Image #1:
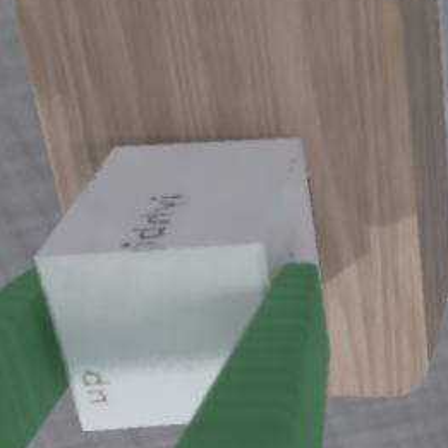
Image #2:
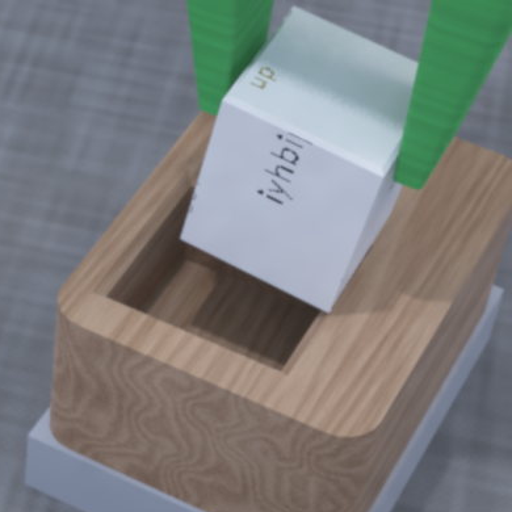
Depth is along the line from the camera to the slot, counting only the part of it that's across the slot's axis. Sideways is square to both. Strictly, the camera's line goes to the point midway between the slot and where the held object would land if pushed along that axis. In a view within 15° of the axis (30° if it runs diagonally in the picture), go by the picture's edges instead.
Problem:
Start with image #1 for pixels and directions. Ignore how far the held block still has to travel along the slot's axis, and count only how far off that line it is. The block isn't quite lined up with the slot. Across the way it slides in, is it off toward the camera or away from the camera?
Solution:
toward

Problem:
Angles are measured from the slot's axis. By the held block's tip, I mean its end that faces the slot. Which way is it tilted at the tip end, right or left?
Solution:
left

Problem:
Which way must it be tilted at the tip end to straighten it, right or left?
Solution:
right

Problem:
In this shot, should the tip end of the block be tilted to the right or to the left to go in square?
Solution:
It should be tilted to the right.
